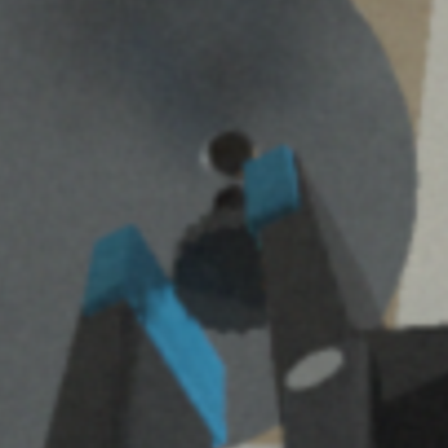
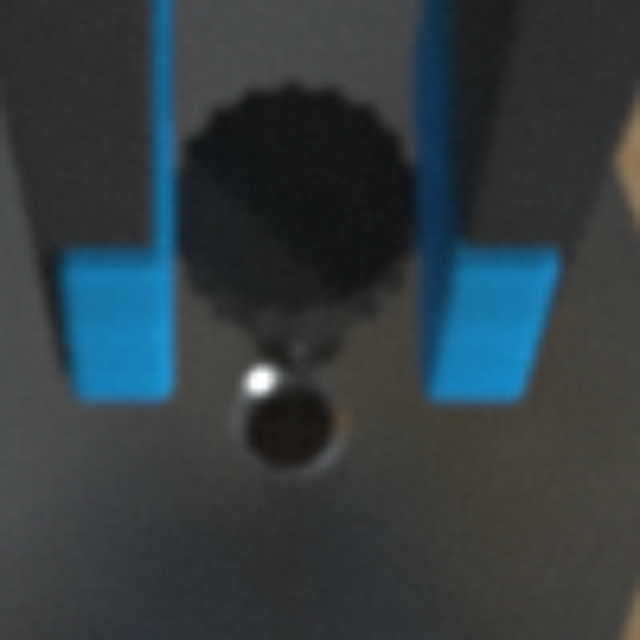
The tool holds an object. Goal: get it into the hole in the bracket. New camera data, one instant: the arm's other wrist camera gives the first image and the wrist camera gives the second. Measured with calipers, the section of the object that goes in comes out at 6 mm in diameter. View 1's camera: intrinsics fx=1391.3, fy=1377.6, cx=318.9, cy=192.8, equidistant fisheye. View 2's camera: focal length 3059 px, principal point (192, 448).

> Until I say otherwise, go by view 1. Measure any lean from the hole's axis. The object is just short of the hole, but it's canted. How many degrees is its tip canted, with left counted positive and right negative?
-2°
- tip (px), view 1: (234, 204)
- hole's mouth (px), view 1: (229, 155)
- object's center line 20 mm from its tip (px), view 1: (233, 270)
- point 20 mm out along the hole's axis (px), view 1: (233, 207)
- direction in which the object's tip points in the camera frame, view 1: [-0.04, -0.38, 0.92]
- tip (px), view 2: (299, 334)
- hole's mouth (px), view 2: (289, 421)
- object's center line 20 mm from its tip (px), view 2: (294, 216)
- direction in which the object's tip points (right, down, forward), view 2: [0.05, 0.30, 0.95]
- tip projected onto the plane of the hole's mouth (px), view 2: (290, 425)
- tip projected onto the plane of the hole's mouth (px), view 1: (231, 157)
